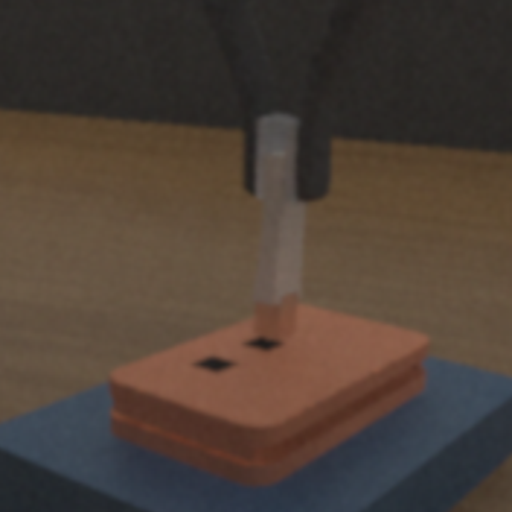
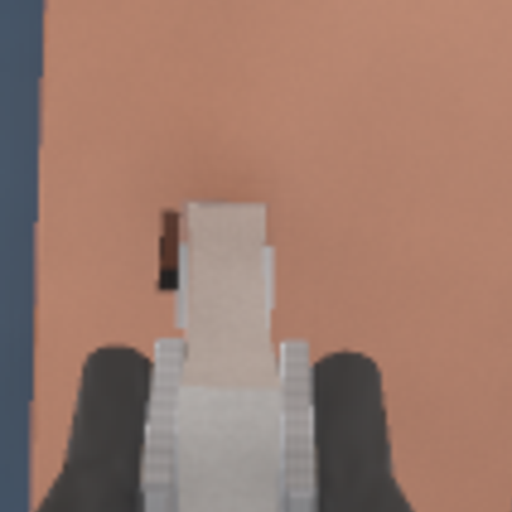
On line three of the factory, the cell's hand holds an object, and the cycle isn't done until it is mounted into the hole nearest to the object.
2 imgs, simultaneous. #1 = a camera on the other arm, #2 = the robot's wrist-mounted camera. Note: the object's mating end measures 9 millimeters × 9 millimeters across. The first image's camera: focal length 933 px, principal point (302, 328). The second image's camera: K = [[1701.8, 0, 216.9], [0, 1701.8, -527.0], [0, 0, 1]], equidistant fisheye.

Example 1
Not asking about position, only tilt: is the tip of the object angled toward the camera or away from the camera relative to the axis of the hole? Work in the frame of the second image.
away

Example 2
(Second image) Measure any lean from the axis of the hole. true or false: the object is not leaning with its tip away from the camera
false

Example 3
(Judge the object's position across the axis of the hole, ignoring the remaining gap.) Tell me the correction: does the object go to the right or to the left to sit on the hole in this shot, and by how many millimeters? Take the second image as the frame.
To the left, 1.8 millimeters

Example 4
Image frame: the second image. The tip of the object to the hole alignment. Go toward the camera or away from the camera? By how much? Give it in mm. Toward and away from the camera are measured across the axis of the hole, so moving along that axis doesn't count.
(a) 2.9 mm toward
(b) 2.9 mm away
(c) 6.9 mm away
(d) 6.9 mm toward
b

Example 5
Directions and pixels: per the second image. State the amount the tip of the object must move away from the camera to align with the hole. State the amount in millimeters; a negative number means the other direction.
+2.9

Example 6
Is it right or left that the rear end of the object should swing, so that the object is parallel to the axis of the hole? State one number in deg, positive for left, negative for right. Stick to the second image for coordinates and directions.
0

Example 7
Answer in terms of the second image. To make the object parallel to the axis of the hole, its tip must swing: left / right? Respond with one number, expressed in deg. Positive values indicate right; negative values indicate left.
0
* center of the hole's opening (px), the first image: (263, 343)
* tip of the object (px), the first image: (274, 333)
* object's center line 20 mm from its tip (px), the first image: (279, 267)
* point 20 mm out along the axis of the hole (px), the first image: (265, 278)
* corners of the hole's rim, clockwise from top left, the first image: (240, 344), (260, 336), (285, 343), (266, 351)
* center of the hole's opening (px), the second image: (206, 254)
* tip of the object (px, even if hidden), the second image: (224, 240)
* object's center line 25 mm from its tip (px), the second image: (225, 334)
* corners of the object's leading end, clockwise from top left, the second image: (183, 201), (267, 202), (264, 278), (181, 276)
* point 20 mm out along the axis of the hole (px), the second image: (208, 345)
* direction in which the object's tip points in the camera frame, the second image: [0.00, 0.09, 1.00]
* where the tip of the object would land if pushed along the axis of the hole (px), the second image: (223, 229)
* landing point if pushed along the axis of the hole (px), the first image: (273, 342)

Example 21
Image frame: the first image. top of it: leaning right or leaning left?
right

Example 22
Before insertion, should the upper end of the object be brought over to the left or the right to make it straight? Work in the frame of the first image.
left
